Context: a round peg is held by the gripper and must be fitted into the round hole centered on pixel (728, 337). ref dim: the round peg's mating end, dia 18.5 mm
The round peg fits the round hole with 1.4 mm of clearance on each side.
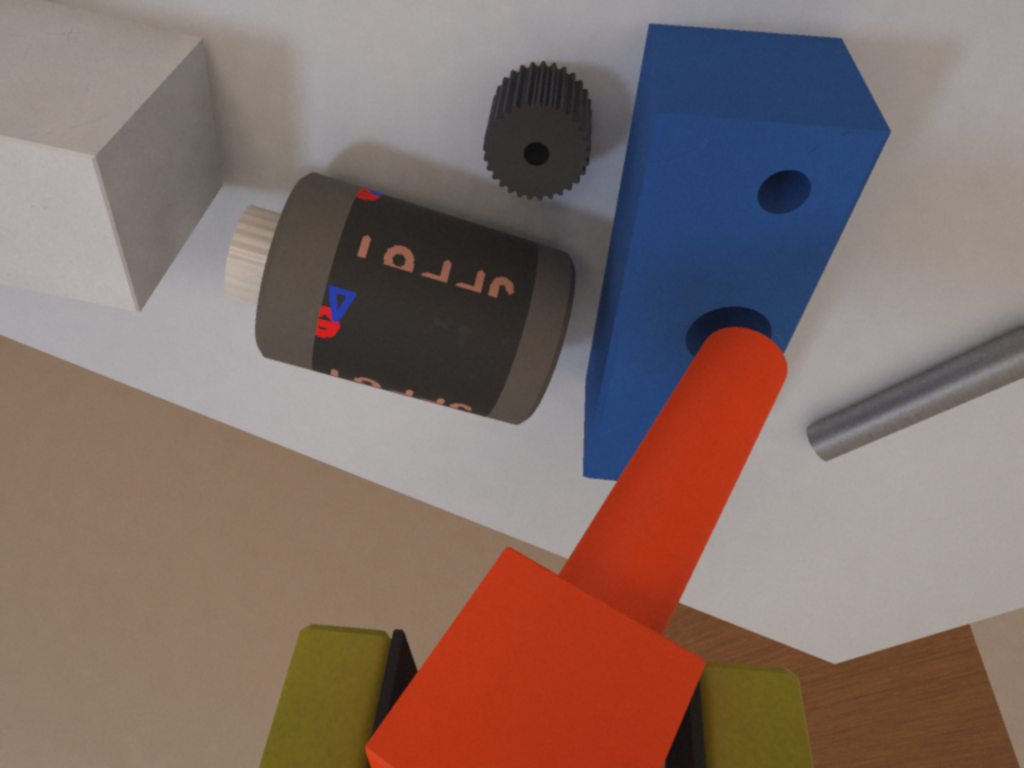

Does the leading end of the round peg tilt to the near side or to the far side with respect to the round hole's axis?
far side
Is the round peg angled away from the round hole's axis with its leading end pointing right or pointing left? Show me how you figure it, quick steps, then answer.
Leading end at [743, 362]
50 mm back along its center line: [648, 534]
If it were straight, that would be at [781, 580]
The difference has a component of 123.4 px left
At about 6.08 px/mm, that's 123.4 / 6.08 = 20.3 mm
Its rear end leans asin(20.3 / 50) = 24° that way, so its leading end points right
Answer: right
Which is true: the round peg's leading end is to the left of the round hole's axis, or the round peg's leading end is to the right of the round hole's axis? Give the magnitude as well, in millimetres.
2.4 mm right
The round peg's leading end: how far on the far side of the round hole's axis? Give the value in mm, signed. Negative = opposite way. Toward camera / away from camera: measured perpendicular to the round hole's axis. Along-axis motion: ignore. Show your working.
Leading end at [743, 362], round hole at [728, 337]
Gap along the axis ≈ 24.7 mm
Pushed straight in, it lands at [729, 287]
Its miss has a component of 48.9 px to the near side
Scale that way ≈ 2.93 px/mm
Offset = 48.9 / 2.93 = 16.7 mm
Answer: -16.7
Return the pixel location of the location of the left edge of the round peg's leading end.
[702, 359]
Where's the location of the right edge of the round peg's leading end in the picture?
[787, 366]
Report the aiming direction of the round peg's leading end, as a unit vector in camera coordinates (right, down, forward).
[0.53, -0.61, 0.59]
